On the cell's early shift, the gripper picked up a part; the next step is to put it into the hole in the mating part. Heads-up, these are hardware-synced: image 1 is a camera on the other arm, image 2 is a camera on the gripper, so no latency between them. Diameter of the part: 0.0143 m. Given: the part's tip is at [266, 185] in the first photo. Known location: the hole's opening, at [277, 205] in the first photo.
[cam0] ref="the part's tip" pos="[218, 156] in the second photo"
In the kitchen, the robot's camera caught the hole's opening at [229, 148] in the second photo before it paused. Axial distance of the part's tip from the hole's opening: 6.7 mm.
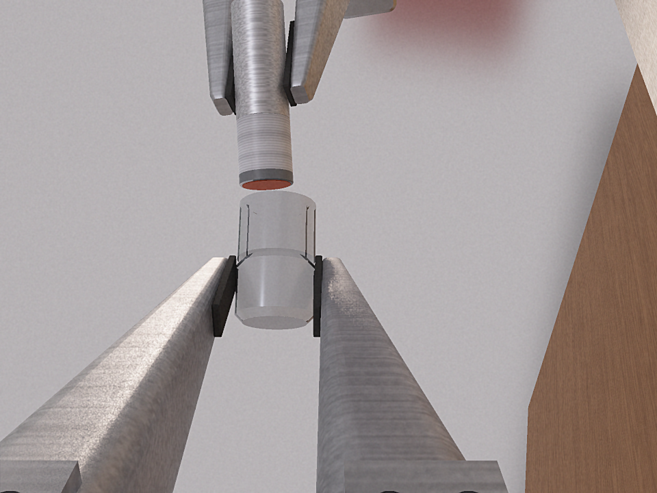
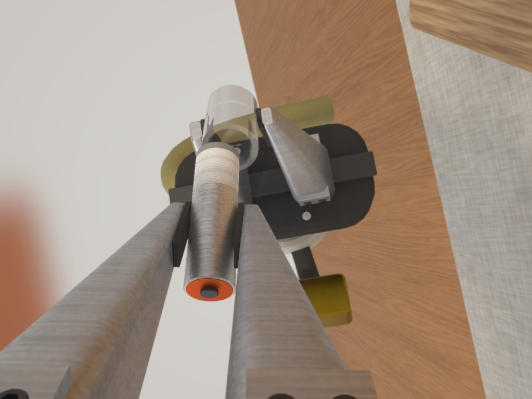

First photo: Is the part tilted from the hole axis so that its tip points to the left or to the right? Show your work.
Tip at [266, 185]
30 mm back along its center line: [260, 75]
If it were straight, that would be at [269, 87]
The difference has a component of 9.0 px to the left
At about 3.66 px/mm, that's 9.0 / 3.66 = 2.5 mm
Its back end leans asin(2.5 / 30) = 5° that way, so its tip points to the right
Final answer: right
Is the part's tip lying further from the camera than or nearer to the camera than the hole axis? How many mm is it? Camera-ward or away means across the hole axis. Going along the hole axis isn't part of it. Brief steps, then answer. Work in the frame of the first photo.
The first photo: tip at [266, 185], hole at [277, 205]
The second photo: tip at [218, 156], hole at [229, 148]
Let g be the gap along the axis, d the offset away from the first photo's camera, and s the offset to the right in the first photo
s ≈ -3.1 mm
In the first photo it looks 5.3 mm out along the axis: 0.93 g - 0.38 d = 5.3
In the second photo it looks 2.8 mm out along the axis: 0.54 g - 0.78 d - 0.32 s = 2.8
Solving: g = 6.6 mm, d = 2.3 mm
Final answer: further, 2.3 mm
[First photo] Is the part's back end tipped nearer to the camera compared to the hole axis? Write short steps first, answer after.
Tip at [266, 185]
30 mm back along its center line: [260, 75]
If it were straight, that would be at [269, 87]
The difference has a component of 13.4 px nearer to the camera
At about 2.04 px/mm, that's 13.4 / 2.04 = 6.6 mm
Its back end leans asin(6.6 / 30) = 13° that way, so its tip points further from the camera
Final answer: yes
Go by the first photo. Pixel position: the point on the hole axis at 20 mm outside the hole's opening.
[279, 136]
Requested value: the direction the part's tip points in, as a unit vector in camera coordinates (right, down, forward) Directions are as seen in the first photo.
[0.06, 0.99, -0.10]
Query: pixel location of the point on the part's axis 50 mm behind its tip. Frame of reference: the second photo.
[209, 290]
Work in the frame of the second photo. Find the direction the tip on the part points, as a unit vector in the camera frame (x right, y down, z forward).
[-0.01, -0.79, 0.62]
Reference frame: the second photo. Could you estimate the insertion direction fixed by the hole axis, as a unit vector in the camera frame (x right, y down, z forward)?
[-0.02, -0.62, 0.78]
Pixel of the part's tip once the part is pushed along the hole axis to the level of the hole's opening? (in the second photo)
[218, 145]
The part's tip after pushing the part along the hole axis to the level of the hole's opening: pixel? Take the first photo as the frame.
[265, 208]
